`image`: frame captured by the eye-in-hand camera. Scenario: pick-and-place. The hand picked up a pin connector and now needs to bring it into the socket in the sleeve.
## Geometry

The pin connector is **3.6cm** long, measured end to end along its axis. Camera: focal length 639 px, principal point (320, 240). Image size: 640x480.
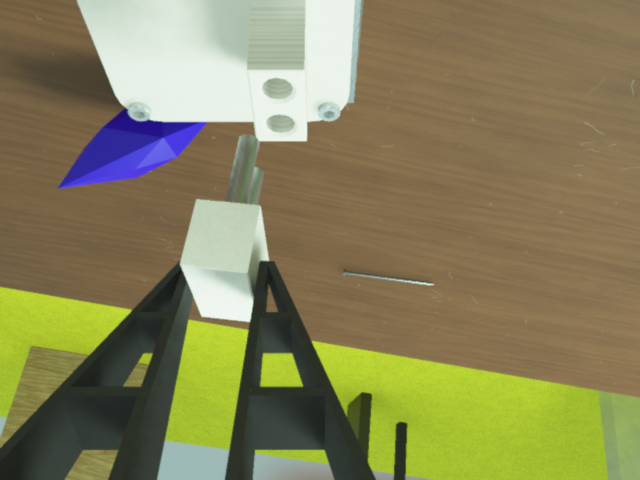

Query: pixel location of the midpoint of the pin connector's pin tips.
(251, 157)

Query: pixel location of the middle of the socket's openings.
(278, 109)

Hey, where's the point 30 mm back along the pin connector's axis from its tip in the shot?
(227, 272)

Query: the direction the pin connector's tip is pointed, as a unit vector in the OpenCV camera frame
[0.12, -0.87, 0.49]

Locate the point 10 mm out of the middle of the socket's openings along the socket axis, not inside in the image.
(277, 144)

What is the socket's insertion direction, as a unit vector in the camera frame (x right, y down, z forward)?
[0.00, -0.87, 0.49]

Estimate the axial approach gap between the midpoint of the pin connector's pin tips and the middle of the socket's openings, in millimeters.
8.8 mm

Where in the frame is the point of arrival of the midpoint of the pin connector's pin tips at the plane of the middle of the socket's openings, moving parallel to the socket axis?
(253, 127)

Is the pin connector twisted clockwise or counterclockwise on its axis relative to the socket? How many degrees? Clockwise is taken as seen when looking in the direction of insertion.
0°

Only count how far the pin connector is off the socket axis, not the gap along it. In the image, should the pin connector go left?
No

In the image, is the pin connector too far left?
Yes

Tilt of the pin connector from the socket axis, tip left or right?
right

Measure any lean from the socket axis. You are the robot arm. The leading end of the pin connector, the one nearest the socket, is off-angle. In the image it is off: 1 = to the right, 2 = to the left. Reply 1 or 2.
1

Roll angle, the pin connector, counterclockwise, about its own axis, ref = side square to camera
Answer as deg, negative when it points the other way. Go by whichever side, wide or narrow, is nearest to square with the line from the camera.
12

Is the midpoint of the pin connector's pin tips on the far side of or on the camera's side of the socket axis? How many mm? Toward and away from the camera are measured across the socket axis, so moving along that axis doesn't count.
far side, 7.1 mm

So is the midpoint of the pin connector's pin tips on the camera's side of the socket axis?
no
